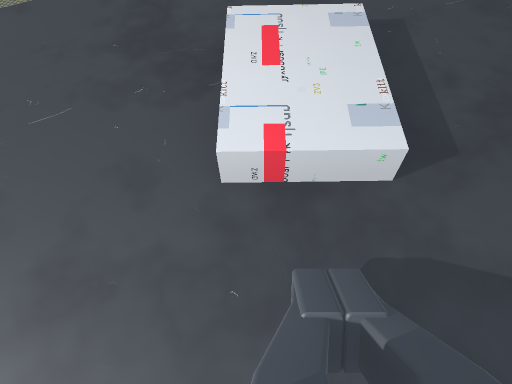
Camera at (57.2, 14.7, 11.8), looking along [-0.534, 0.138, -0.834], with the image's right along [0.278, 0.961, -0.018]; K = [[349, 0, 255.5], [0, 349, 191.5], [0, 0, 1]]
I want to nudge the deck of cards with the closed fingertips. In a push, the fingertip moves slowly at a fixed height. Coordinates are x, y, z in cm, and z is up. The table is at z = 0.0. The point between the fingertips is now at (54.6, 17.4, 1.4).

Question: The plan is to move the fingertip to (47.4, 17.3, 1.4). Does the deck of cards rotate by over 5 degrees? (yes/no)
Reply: yes

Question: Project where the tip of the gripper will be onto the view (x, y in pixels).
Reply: (256, 125)

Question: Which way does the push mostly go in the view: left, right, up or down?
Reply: up

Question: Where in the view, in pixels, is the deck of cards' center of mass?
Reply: (299, 82)
